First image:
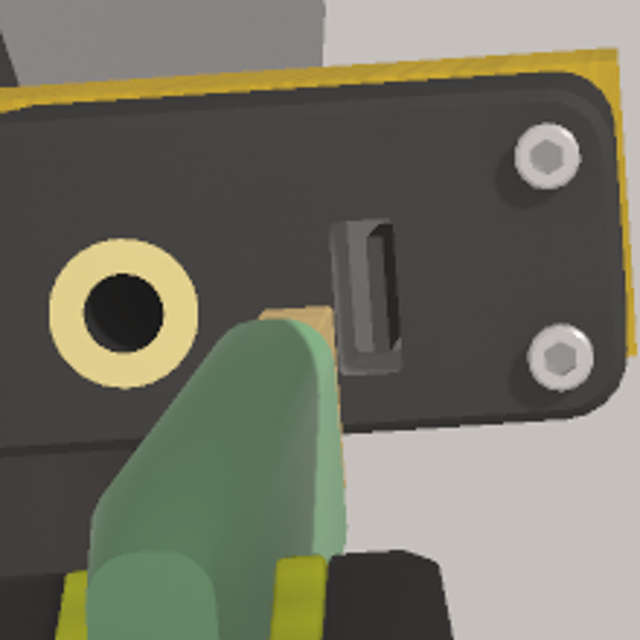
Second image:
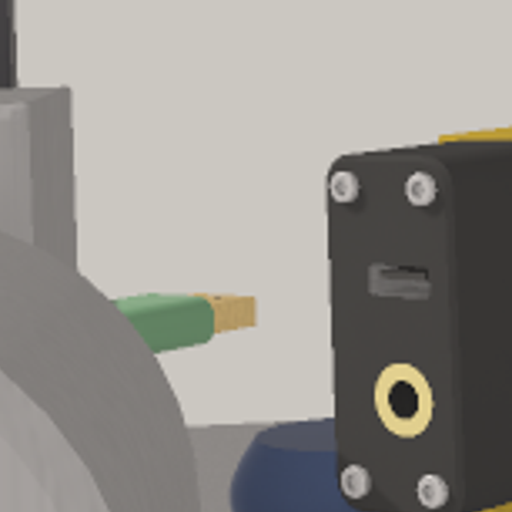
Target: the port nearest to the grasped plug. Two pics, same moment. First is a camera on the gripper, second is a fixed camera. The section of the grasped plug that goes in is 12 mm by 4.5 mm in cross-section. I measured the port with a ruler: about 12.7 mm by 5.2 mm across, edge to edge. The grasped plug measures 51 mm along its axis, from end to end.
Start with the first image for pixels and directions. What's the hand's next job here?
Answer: Tilt the grasped plug's back end 3° up in the image, pivoting on its tip. Move the grasped plug 0.8 mm left. Then slide it straight in.
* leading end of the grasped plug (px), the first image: (304, 400)
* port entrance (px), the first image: (366, 297)
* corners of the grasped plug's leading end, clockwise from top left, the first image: (261, 309), (332, 305), (346, 490), (275, 495)
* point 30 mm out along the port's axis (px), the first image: (319, 357)
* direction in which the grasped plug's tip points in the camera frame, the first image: [-0.03, -0.08, 1.00]
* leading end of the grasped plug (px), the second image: (226, 309)
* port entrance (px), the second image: (399, 281)
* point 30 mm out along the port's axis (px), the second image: (284, 303)
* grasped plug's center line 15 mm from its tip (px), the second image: (164, 320)
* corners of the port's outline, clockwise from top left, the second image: (369, 264), (428, 267), (429, 299), (370, 295)
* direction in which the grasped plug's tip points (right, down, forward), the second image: [0.61, 0.00, 0.79]
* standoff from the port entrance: 44.4 mm
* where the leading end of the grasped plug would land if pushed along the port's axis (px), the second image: (401, 276)
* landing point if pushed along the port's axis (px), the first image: (376, 302)
